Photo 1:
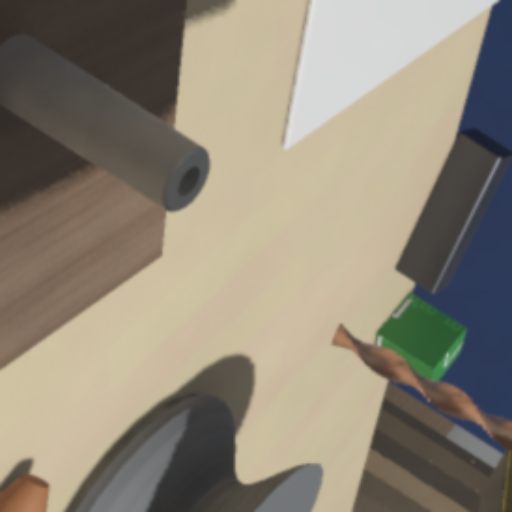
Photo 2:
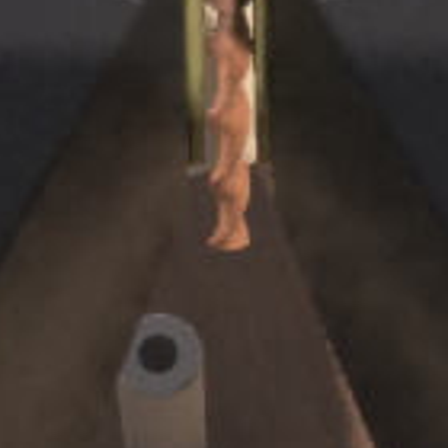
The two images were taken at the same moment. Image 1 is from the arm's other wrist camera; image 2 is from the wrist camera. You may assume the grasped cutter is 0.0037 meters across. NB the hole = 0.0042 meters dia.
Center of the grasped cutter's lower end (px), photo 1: (336, 334)
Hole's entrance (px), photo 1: (189, 181)
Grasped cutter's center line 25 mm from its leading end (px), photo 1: (505, 431)
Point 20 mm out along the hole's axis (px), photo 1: (325, 268)
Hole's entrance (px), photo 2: (158, 353)
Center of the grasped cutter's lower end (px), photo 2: (228, 242)
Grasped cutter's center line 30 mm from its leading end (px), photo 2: (228, 28)
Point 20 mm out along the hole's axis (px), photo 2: (150, 262)
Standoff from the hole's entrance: 24 mm
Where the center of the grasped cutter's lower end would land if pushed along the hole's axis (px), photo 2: (229, 355)
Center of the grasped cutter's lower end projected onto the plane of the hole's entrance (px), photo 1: (174, 230)
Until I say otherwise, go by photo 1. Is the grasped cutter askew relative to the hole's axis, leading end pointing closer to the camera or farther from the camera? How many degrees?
Closer, 5°
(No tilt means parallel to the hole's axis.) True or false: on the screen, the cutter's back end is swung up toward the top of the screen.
True
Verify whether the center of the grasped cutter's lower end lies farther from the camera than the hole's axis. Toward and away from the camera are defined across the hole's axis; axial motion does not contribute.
Yes
